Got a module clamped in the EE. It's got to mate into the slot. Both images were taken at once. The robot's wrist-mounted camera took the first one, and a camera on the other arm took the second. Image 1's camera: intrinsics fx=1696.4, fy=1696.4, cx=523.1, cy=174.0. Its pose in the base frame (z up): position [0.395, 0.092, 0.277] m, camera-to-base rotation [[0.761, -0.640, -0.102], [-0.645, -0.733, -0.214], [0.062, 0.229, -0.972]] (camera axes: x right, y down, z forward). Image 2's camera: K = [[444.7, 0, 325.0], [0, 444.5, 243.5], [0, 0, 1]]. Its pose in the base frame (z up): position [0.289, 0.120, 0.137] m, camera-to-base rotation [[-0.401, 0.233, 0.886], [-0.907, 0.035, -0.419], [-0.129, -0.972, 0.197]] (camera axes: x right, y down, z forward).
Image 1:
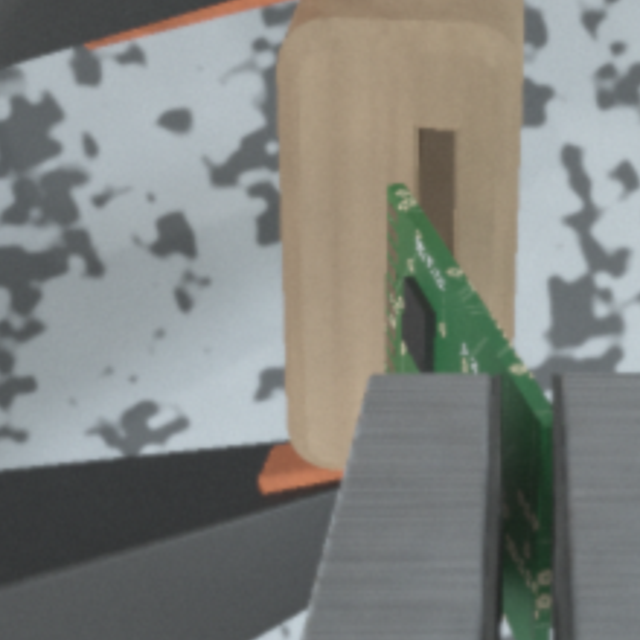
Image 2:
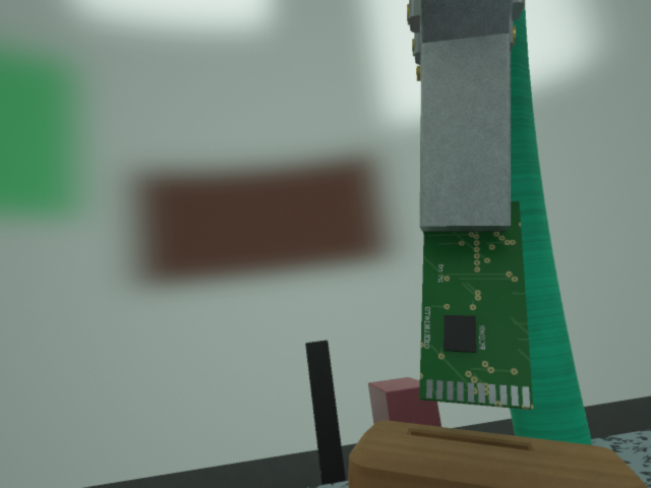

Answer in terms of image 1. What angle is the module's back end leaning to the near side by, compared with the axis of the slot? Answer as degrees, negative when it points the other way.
3
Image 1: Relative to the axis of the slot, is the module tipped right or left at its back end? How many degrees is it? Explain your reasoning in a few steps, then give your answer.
Tip at (393, 284)
30 mm back along its center line: (486, 445)
If it were straight, that would be at (367, 456)
The difference has a component of 116.6 px right
At about 12.43 px/mm, that's 116.6 / 12.43 = 9.4 mm
Its back end leans asin(9.4 / 30) = 18° that way, so its tip points left
Final answer: 18 deg right
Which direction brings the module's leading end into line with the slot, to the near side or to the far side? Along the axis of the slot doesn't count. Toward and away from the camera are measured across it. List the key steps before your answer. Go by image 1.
Image 1: tip at (393, 284), slot at (435, 237)
Image 2: tip at (474, 404), slot at (467, 438)
Let g be the gap along the axis, d the offset away from image 1's camera, and s the offset to the right in image 1
s ≈ -3.5 mm
In image 1 it looks 4.8 mm out along the axis: 0.44 g + 0.9 d + 0.02 s = 4.8
In image 2 it looks 6.4 mm out along the axis: 0.96 g - 0.03 d + 0.29 s = 6.4
Solving: g = 7.8 mm, d = 1.6 mm
Final answer: near side
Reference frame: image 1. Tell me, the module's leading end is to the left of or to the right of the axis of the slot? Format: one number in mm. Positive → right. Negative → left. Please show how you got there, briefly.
Tip at (393, 284), slot at (435, 237)
Gap along the axis ≈ 7.8 mm
Pushed straight in, it lands at (398, 248)
Its miss has a component of 35.0 px left
Scale that way ≈ 9.98 px/mm
Offset = 35.0 / 9.98 = 3.5 mm
Final answer: -3.5
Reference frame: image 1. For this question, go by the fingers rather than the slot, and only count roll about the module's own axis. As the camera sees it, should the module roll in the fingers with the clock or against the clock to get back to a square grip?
against the clock
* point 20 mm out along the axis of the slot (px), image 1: (425, 335)
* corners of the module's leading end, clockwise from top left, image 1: (387, 183), (403, 182), (399, 379), (383, 381)
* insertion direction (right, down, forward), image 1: [0.00, -0.40, 0.92]
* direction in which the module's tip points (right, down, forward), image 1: [-0.32, -0.38, 0.87]
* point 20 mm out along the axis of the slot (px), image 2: (467, 339)
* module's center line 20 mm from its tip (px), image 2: (472, 306)
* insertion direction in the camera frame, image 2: [-0.03, 1.00, -0.09]
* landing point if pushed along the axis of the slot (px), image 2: (474, 445)
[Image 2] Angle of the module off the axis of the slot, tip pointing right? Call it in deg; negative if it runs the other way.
1
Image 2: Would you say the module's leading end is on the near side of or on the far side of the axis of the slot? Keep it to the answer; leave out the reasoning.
near side
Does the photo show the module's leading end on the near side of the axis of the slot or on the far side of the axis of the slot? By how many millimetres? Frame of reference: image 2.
3.7 mm to the near side
